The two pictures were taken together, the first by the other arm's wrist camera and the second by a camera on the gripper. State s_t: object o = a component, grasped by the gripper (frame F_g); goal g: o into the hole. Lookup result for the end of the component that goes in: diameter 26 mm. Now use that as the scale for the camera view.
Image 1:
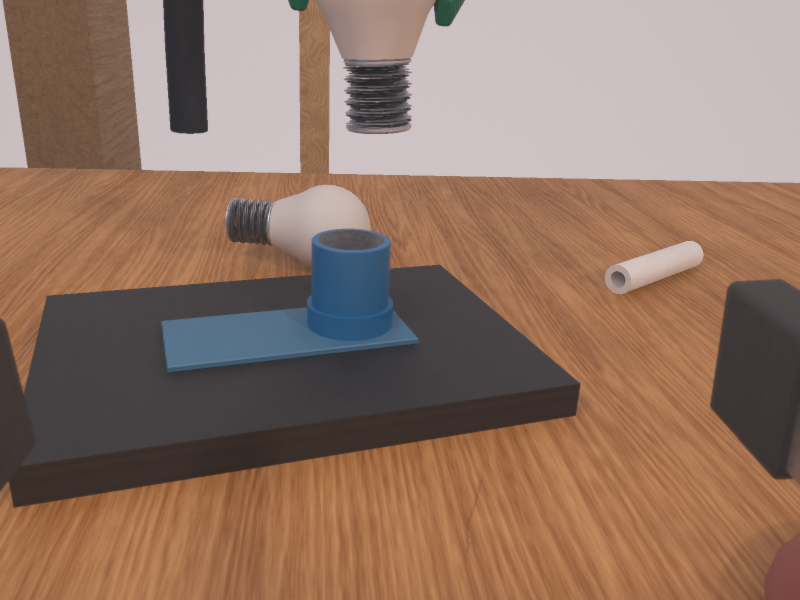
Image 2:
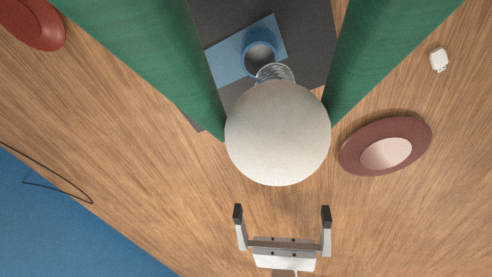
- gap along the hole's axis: 44 mm
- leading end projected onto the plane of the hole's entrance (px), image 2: (271, 56)
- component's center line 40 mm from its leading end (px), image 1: (376, 16)
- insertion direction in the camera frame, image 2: [0.05, -0.66, 0.75]

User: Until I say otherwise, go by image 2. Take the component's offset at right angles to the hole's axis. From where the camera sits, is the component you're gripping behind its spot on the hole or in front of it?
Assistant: In front

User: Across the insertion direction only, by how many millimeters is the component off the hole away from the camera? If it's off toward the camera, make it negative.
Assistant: -2 mm

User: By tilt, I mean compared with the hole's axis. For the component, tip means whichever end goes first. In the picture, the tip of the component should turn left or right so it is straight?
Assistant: left

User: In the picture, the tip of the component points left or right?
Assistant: right
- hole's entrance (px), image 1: (351, 239)
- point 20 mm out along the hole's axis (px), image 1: (352, 190)
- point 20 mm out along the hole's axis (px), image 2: (259, 70)
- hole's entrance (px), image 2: (259, 61)
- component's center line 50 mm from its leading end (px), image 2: (275, 126)
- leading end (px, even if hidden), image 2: (274, 80)
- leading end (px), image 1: (379, 129)
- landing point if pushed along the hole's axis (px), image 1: (375, 238)
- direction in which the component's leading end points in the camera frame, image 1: [0.01, 0.93, 0.37]
